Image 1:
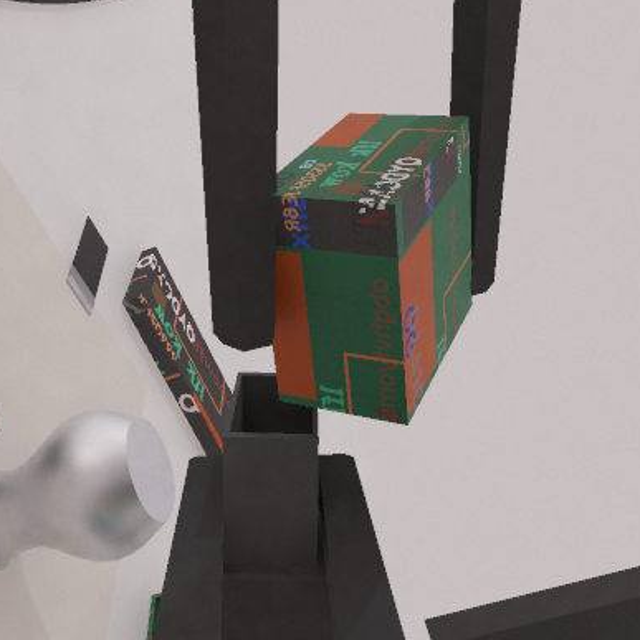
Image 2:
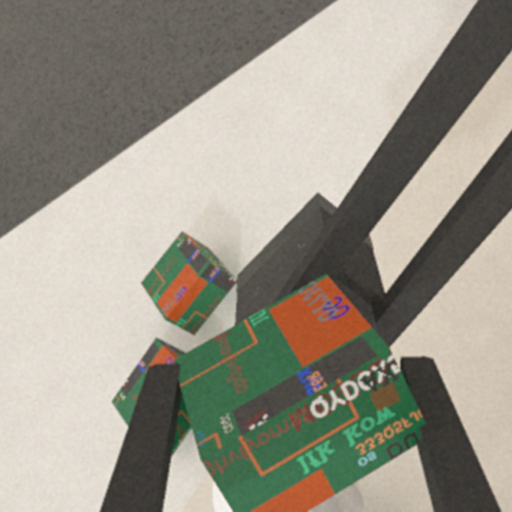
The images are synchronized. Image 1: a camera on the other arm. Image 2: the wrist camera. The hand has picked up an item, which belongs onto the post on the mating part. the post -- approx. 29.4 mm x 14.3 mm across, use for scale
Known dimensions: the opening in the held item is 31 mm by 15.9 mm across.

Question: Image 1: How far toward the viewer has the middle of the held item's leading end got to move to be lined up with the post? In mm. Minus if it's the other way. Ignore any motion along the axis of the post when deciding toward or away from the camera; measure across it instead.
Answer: -4.2

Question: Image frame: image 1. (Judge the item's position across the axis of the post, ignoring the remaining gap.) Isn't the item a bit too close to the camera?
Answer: Yes

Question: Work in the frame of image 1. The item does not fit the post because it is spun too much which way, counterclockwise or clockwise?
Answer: clockwise

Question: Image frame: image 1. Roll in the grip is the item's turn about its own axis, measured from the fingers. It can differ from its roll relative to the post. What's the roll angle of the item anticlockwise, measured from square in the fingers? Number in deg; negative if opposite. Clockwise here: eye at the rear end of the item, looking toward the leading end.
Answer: 24

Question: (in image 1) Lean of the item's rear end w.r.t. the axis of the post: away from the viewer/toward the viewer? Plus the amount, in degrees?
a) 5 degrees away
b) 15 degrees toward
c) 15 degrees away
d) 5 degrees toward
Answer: b

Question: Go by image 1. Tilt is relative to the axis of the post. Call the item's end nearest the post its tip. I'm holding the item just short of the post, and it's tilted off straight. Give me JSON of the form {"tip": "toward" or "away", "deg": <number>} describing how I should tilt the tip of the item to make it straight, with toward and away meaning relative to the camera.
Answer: {"tip": "toward", "deg": 15}
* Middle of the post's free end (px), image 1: (274, 402)
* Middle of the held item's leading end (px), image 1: (382, 350)
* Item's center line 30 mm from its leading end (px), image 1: (370, 172)
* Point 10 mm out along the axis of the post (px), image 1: (274, 343)
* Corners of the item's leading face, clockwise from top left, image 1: (363, 292), (472, 305), (408, 427), (279, 402)
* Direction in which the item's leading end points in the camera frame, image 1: [0.12, 0.90, 0.42]
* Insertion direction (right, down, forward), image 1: [0.00, 0.98, 0.19]
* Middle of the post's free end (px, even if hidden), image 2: (314, 380)
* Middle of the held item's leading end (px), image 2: (270, 353)
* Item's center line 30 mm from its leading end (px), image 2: (315, 436)
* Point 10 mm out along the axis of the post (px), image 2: (317, 409)
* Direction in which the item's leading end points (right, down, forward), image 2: [-0.27, -0.24, 0.93]
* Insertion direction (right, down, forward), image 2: [-0.03, -0.36, 0.93]
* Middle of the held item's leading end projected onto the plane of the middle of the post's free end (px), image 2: (270, 324)
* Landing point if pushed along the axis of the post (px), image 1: (380, 414)
